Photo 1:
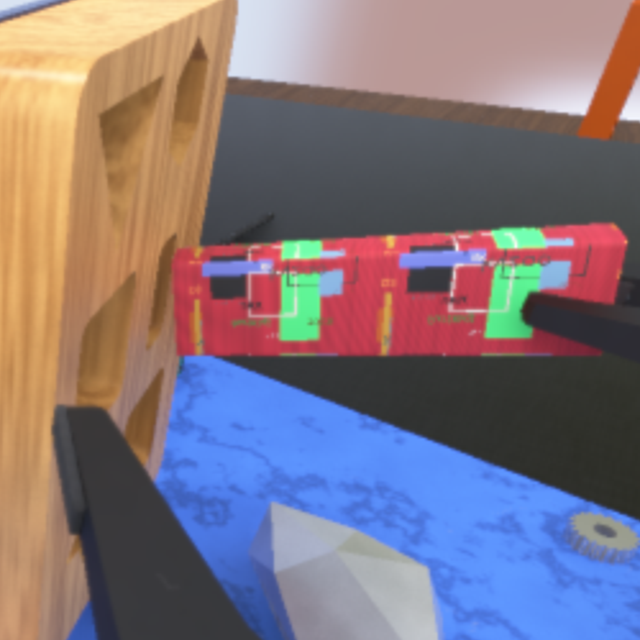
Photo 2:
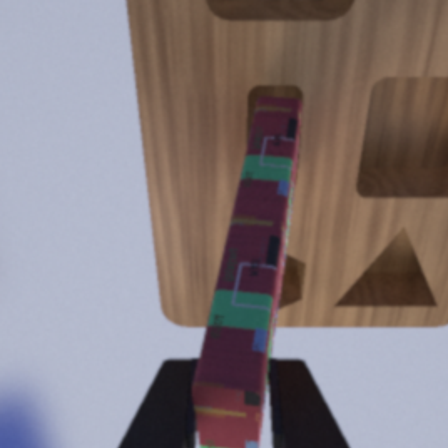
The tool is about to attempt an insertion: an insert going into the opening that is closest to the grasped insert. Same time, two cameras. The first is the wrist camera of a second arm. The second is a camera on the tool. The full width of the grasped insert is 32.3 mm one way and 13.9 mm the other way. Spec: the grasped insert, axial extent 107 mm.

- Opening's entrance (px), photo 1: (161,293)
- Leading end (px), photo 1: (177,302)
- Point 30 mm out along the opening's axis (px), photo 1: (259,312)
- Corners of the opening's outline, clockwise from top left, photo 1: (177,229), (161,331), (144,354), (160,248)
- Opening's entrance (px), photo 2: (273,142)
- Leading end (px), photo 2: (277,144)
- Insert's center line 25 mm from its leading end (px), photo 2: (268,192)
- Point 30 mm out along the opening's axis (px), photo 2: (278,183)
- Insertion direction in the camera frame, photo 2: [0.00, -0.69, 0.72]
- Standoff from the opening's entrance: 5.8 mm
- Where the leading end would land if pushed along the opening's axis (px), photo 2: (276,137)
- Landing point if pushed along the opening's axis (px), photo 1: (159,299)
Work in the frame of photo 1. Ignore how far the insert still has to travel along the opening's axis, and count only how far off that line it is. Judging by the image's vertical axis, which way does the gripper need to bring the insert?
Up
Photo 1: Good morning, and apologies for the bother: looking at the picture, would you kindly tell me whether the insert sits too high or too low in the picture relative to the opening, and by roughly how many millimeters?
Too low, by 2.0 mm
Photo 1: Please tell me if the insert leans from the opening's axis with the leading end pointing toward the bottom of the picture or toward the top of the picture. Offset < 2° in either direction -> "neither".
Down
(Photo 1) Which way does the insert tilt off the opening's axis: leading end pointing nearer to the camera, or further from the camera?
Nearer
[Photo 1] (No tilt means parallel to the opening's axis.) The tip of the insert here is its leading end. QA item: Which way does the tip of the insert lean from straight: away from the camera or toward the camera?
The tip leans 3.1° toward the camera.
